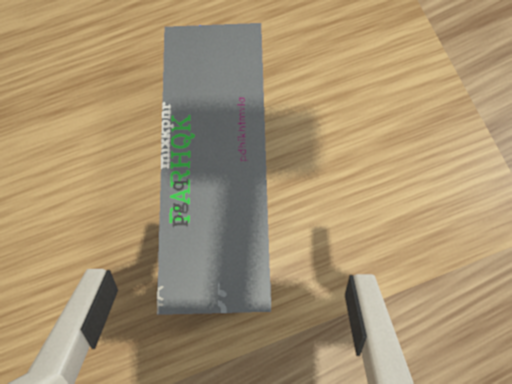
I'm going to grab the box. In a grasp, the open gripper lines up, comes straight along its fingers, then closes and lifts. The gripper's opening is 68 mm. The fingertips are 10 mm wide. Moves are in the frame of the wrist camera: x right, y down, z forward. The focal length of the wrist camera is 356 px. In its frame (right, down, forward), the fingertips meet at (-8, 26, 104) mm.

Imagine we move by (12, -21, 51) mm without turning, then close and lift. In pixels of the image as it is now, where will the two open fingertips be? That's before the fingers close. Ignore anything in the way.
(187, 203) and (344, 205)

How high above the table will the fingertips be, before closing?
20 mm

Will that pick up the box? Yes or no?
No

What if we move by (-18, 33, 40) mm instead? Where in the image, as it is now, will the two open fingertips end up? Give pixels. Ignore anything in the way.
(109, 336) and (276, 340)

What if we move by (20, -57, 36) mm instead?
(201, 114) and (374, 115)
